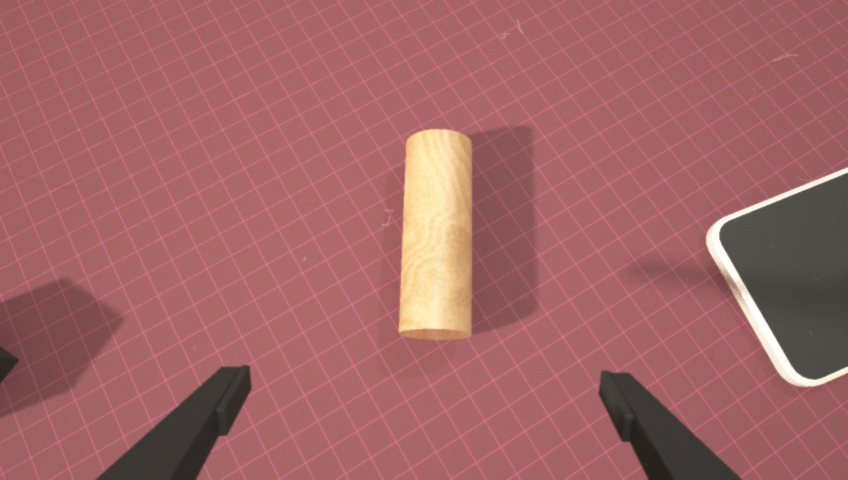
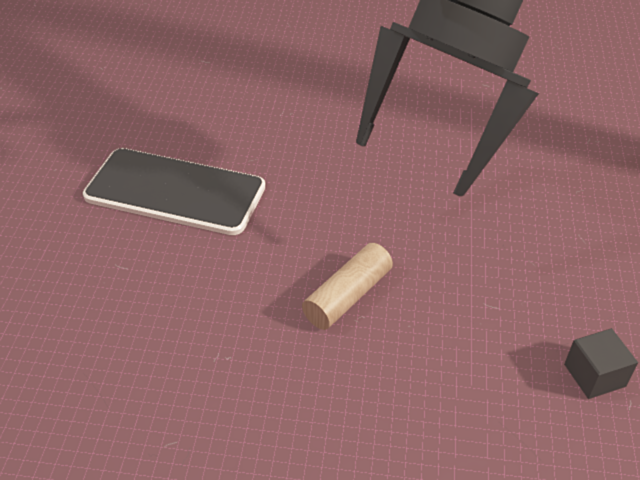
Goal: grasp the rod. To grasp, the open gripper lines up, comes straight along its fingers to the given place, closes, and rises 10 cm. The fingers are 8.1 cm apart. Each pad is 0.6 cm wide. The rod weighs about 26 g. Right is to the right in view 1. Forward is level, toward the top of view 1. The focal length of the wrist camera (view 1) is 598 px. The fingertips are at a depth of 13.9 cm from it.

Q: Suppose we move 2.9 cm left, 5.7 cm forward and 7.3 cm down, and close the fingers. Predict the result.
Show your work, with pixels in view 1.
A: Open fingertips: (240, 238) and (454, 241)
Their height above the table: 1.9 cm
Way in: a finger hits the rod at (456, 255).
Answer: A finger hits the rod on the way in.
